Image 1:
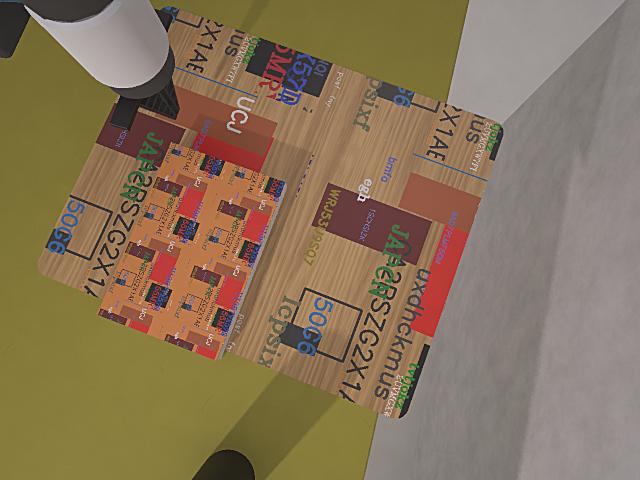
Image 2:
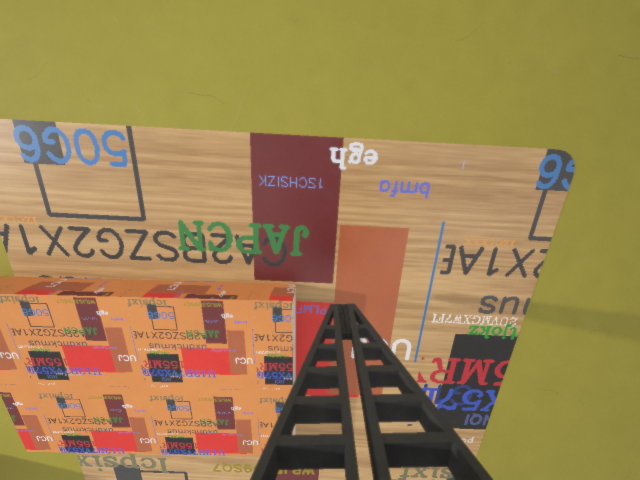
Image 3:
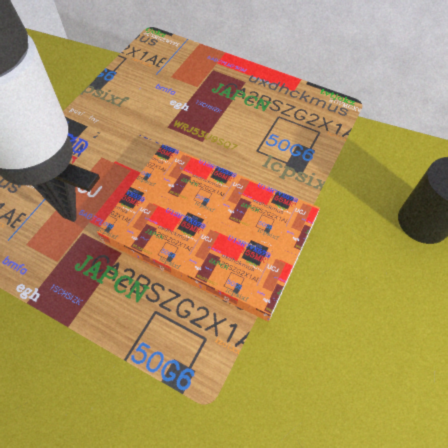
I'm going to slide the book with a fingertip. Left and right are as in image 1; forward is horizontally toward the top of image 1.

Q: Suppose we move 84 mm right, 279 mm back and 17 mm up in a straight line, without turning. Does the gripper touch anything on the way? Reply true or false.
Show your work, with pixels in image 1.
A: Path of the gripper's tip: [176, 114] to [246, 397]
Height above the table: 30 mm to 47 mm
Nothing is in the way.
Answer: false
